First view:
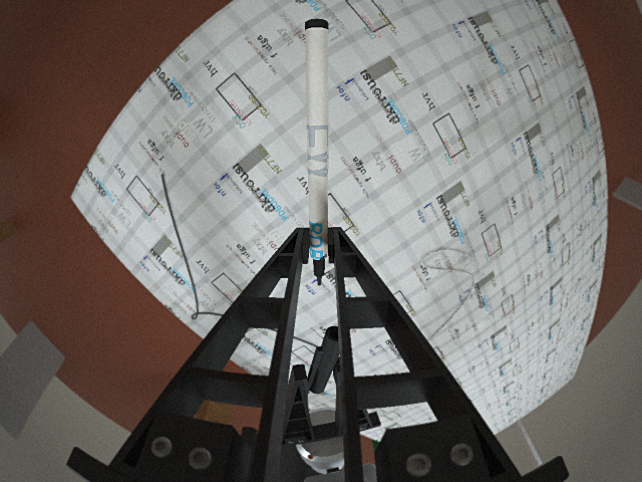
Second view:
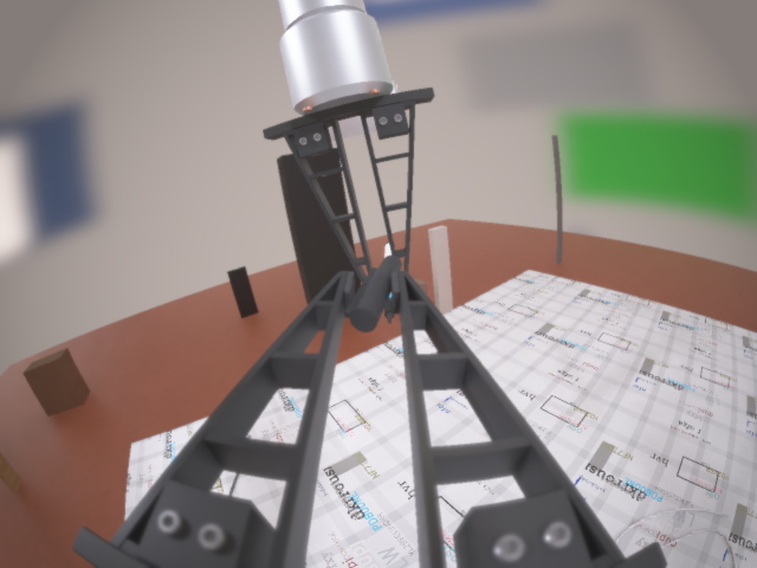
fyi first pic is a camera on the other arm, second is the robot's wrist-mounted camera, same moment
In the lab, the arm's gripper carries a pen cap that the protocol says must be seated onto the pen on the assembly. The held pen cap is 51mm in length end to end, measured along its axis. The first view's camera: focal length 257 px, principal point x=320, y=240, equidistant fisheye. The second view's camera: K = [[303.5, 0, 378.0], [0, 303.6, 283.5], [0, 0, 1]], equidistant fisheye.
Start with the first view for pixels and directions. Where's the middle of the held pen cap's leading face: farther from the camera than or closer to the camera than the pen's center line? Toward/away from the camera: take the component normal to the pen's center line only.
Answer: Closer
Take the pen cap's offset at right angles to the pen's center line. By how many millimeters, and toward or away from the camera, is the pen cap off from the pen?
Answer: 33 mm toward the camera.
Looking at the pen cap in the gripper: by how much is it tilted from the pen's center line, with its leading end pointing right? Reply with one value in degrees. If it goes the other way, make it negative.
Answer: 11
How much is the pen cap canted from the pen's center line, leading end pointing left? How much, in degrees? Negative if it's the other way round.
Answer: -11
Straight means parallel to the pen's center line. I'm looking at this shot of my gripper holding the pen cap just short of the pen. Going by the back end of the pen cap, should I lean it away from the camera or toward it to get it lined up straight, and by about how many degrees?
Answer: Away from the camera, 2°
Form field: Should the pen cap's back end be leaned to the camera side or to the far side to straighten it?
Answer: The back end should be leaned 2° to the far side.
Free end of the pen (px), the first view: x=319, y=284
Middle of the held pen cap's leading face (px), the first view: x=336, y=333
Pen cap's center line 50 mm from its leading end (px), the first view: x=316, y=386
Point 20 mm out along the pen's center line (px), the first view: x=319, y=310
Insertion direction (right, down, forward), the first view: [-0.01, -0.86, -0.51]
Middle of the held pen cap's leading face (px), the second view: x=392, y=264
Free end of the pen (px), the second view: x=389, y=322
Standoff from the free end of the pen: 1 mm
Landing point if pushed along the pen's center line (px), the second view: x=392, y=263
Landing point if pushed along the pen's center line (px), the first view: x=336, y=331
